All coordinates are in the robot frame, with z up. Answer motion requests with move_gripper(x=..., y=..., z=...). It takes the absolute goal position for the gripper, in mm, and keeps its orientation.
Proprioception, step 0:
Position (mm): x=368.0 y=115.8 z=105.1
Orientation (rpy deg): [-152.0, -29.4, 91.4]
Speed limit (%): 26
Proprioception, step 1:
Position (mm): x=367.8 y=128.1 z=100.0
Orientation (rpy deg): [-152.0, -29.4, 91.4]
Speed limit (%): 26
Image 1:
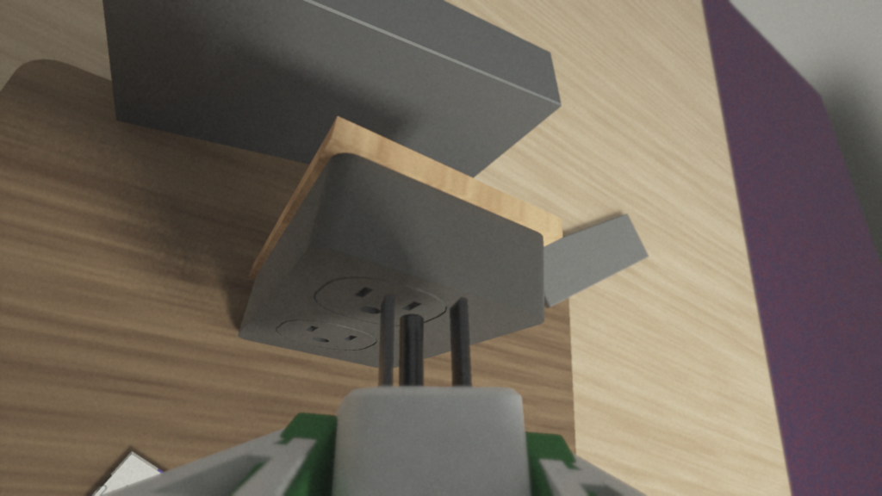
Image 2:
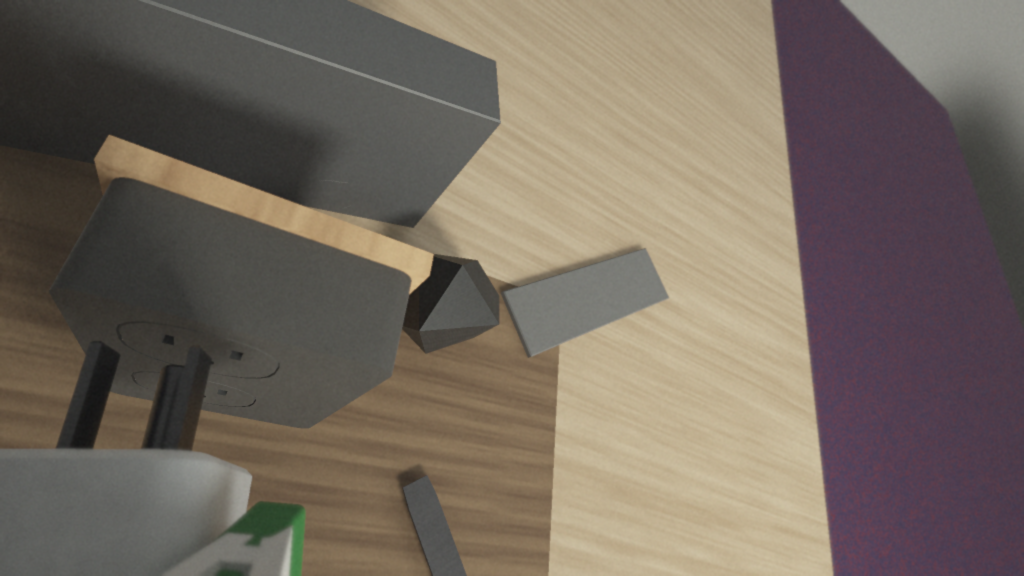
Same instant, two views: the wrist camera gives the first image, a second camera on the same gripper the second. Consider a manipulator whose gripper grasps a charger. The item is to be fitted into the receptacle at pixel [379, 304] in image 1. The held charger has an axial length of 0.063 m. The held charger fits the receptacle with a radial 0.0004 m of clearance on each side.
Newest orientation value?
[-152.0, -29.4, 91.4]
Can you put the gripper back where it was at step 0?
move_gripper(x=368.0, y=115.8, z=105.1)
